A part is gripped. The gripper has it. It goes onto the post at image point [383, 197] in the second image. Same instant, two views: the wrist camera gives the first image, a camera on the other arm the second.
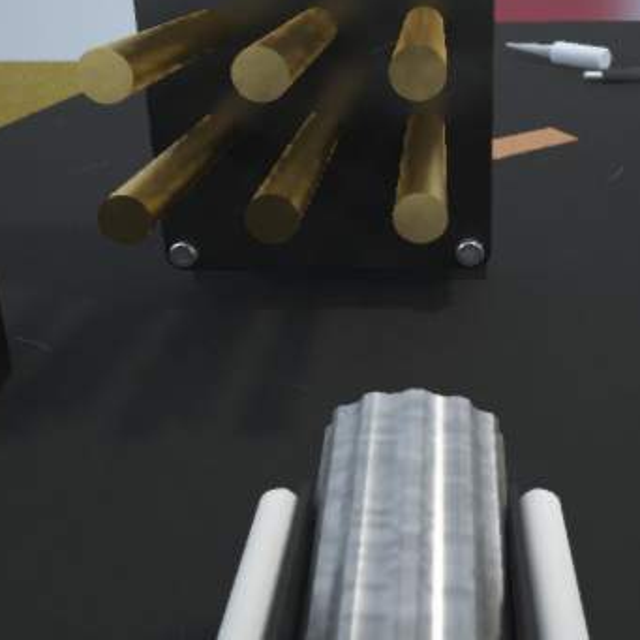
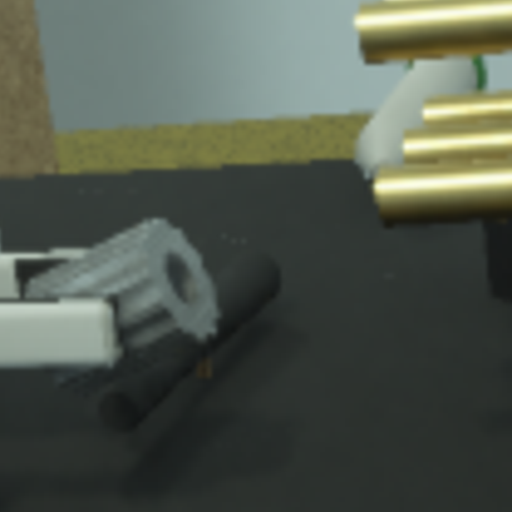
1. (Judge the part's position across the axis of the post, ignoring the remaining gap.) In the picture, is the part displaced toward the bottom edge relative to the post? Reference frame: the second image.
Yes

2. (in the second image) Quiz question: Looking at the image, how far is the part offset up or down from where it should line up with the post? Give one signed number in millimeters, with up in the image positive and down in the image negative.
-10.3 mm

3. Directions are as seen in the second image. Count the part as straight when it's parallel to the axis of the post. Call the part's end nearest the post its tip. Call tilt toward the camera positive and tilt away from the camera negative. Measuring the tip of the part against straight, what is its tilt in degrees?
+8°

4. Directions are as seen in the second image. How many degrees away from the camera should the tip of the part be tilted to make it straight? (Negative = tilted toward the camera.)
8°

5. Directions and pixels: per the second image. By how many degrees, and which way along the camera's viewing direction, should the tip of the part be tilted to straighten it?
8° away from the camera

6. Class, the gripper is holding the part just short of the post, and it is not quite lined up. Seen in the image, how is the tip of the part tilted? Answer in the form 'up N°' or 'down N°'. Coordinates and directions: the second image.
up 21°

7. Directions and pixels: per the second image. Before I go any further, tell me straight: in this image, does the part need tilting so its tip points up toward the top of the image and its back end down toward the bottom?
No

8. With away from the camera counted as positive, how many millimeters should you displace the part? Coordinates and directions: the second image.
-3.0 mm

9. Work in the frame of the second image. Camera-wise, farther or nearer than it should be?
Farther

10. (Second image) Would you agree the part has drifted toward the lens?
No
